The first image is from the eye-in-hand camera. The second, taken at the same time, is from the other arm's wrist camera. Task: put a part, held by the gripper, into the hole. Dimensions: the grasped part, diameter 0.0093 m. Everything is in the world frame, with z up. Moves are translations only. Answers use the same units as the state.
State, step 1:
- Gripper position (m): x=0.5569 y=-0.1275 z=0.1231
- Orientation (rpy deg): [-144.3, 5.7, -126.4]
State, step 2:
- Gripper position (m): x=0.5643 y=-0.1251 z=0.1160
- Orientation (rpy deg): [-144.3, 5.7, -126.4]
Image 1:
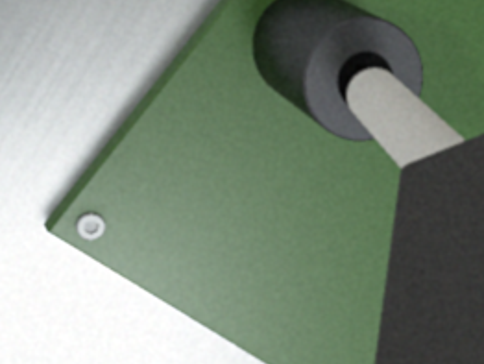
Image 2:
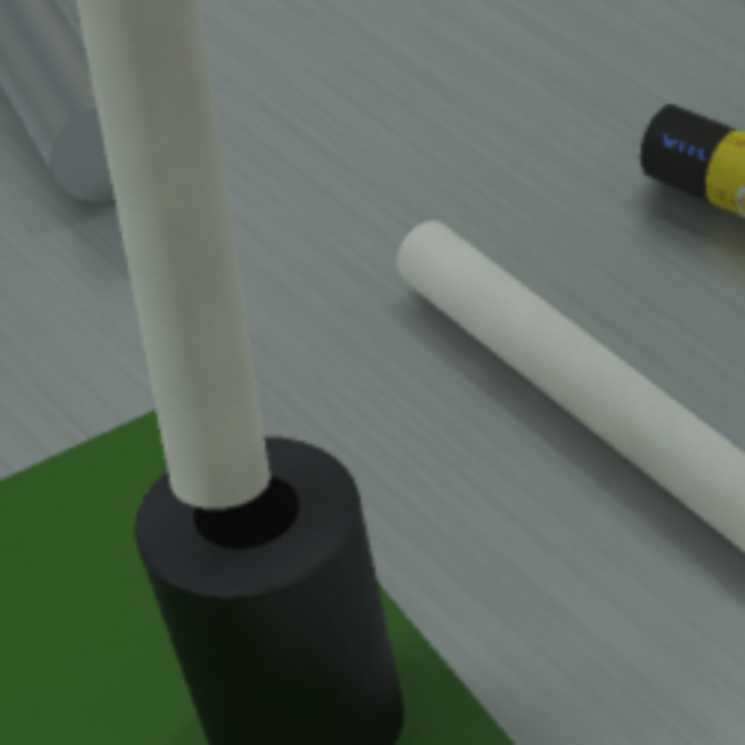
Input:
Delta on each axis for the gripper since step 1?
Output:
x=0.0074 y=0.0024 z=-0.0071

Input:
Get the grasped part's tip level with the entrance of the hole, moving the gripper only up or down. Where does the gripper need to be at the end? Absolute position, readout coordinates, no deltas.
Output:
x=0.5643 y=-0.1251 z=0.1120

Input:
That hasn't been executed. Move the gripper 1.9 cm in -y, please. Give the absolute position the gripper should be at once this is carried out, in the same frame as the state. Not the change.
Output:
x=0.5643 y=-0.1441 z=0.1160
